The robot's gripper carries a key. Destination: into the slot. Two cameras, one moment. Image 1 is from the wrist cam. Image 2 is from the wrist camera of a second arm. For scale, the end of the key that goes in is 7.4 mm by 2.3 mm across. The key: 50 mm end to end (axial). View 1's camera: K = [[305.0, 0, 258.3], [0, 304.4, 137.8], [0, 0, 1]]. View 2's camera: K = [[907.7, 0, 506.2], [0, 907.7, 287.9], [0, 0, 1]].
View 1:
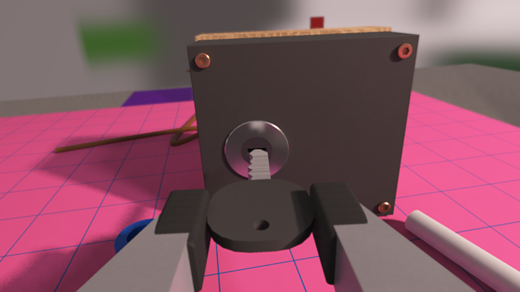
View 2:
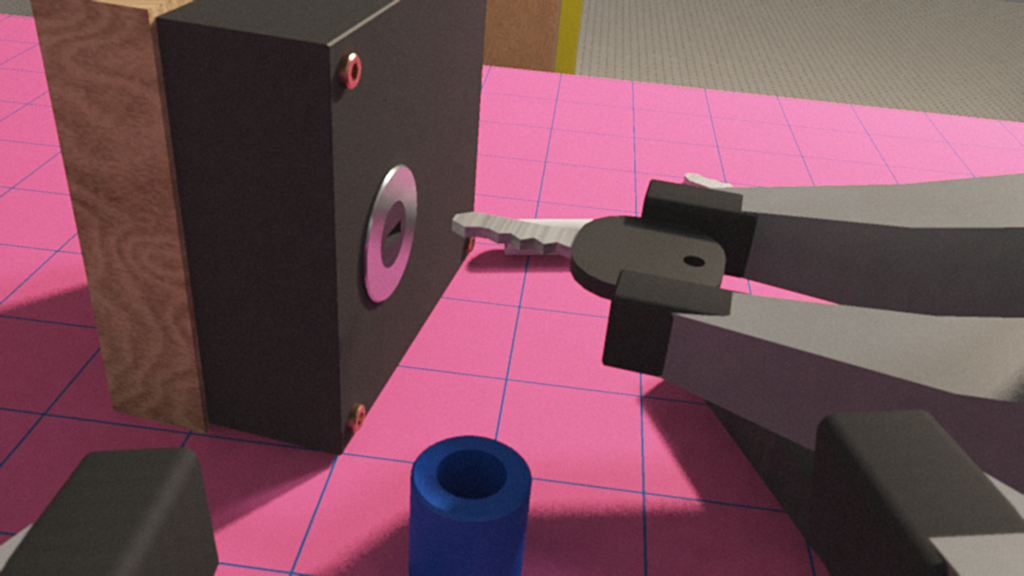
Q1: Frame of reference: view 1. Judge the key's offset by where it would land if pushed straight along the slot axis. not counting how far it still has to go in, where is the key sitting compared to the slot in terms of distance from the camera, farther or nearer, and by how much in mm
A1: nearer, 5.0 mm
